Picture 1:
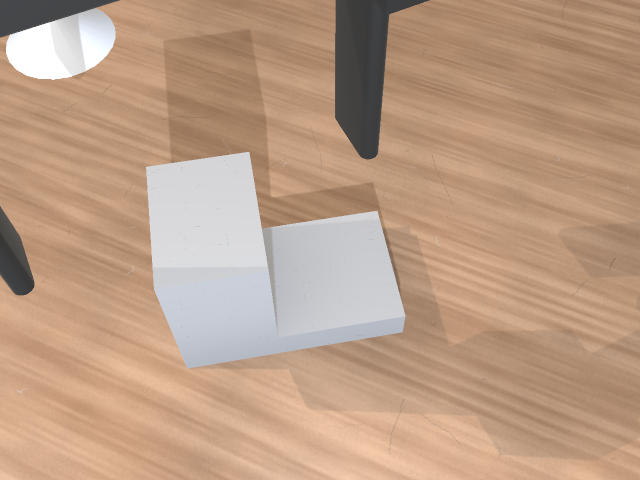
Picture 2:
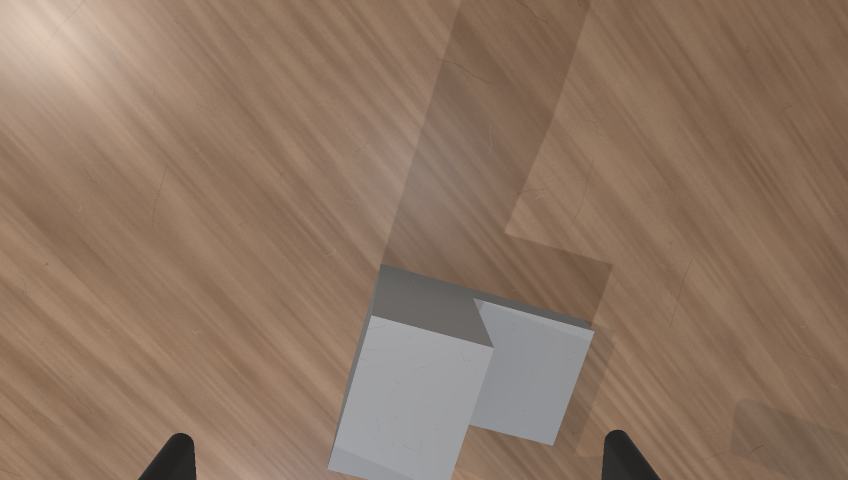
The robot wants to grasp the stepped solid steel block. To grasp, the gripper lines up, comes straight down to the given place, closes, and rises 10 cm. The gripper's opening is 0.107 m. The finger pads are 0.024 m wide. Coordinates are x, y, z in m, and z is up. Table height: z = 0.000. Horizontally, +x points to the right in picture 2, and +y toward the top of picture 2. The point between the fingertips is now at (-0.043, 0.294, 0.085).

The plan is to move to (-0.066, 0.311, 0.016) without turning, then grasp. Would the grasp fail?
No.

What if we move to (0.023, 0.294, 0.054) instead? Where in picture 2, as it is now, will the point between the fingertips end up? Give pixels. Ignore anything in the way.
(605, 407)
